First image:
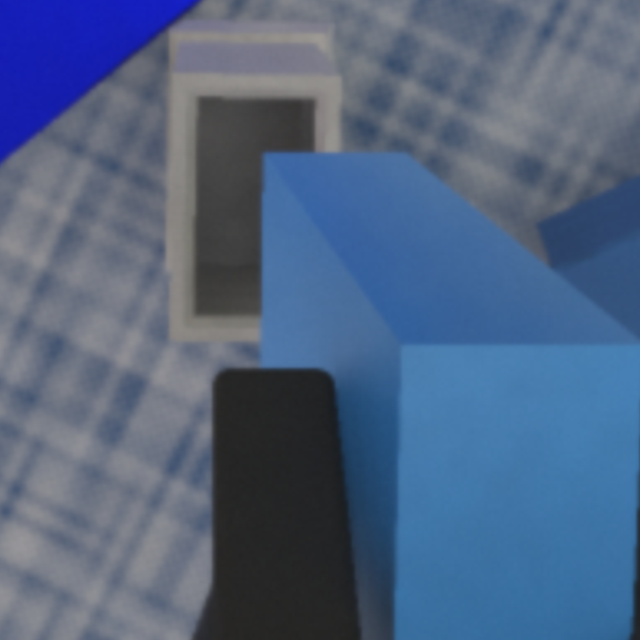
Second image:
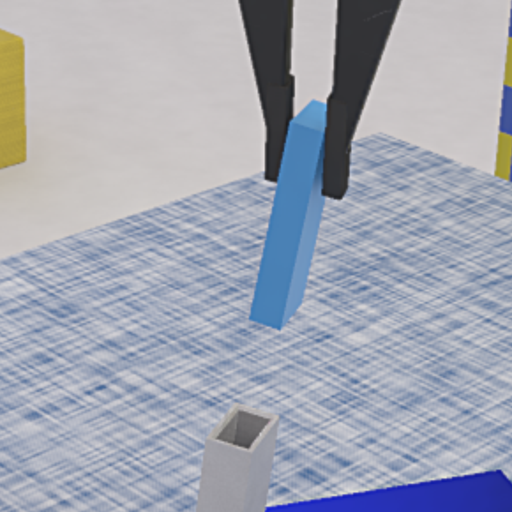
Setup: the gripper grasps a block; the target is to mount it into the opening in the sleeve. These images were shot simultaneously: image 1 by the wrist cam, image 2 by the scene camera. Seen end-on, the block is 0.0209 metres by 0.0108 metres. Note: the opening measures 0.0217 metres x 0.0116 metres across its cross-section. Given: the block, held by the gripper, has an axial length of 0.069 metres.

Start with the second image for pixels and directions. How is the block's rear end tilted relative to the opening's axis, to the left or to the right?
right
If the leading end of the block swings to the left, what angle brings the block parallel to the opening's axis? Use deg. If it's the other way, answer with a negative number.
-3.2
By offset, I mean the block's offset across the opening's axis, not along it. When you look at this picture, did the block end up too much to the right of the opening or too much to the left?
right
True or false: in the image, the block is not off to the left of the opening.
True
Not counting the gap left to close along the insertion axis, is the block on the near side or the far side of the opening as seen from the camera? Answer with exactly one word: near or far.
near
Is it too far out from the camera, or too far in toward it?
Too far in toward the camera, 1 mm.
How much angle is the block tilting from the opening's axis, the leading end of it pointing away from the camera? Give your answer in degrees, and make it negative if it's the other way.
1.3
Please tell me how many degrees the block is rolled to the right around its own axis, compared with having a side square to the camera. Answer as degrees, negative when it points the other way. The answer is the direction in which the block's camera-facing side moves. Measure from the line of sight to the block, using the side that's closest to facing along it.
-14.1
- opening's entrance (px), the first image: [254, 209]
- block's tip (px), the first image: [331, 287]
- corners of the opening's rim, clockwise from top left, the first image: [196, 97], [316, 99], [310, 319], [193, 317]
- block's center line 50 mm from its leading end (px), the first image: [442, 459]
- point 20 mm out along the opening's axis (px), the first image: [259, 241]
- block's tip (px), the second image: [275, 311]
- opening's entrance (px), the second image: [243, 426]
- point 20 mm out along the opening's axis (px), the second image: [251, 375]
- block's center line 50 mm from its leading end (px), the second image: [305, 172]
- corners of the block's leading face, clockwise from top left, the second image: [271, 292], [302, 303], [280, 330], [248, 319]
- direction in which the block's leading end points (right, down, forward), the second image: [-0.20, 0.85, 0.48]
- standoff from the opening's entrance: 45 mm
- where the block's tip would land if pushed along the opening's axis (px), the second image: [257, 430]
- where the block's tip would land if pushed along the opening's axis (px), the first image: [304, 205]
